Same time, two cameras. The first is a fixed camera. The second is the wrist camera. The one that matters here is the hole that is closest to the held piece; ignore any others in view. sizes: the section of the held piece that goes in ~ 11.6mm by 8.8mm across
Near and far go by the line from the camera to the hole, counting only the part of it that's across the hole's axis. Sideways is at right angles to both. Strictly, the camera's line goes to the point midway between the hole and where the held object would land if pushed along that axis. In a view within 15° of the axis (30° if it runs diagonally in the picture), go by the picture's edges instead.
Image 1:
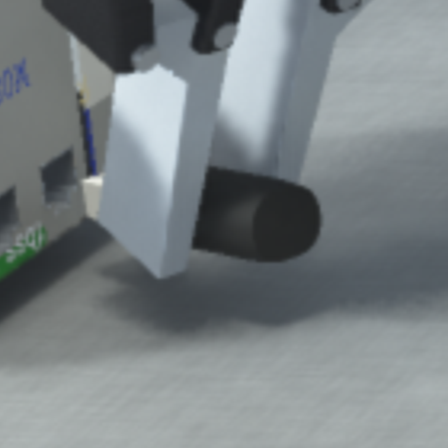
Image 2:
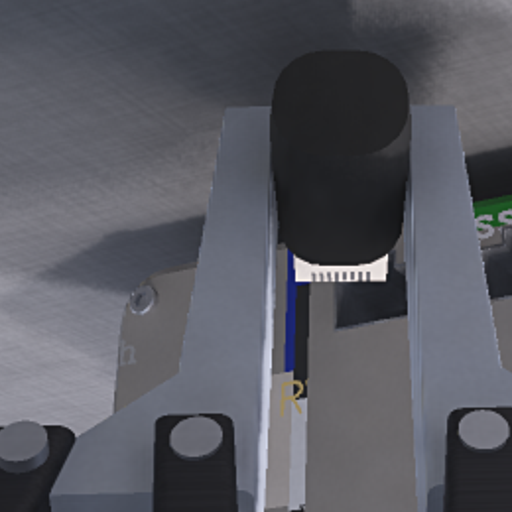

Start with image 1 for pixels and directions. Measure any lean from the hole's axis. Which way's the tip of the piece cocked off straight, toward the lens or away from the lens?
Away
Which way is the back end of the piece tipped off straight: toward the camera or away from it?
The back end is tipped toward the camera.
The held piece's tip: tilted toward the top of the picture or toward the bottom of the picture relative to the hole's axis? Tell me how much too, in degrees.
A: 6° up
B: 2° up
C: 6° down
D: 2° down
A
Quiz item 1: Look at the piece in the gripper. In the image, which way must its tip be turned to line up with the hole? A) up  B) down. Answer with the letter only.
B
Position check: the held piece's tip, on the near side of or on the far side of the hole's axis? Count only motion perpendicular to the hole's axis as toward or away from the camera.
far side
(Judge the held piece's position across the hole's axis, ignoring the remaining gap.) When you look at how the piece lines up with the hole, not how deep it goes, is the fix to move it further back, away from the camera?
No
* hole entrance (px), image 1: (58, 177)
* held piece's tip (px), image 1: (111, 189)
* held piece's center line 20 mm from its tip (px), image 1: (181, 203)
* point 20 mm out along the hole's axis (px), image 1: (164, 179)
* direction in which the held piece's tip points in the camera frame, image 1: [-0.74, -0.08, 0.67]
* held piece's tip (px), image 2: (341, 257)
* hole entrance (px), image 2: (376, 296)
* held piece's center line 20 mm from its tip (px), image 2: (340, 202)
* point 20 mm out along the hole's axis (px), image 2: (302, 246)
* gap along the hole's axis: 9.7 mm
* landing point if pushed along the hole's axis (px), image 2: (375, 281)
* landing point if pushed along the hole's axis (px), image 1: (60, 188)
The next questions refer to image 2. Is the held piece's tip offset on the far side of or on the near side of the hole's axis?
far side
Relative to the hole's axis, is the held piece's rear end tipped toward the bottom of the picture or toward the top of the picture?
up
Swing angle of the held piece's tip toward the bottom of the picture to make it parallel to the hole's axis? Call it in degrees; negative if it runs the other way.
-15
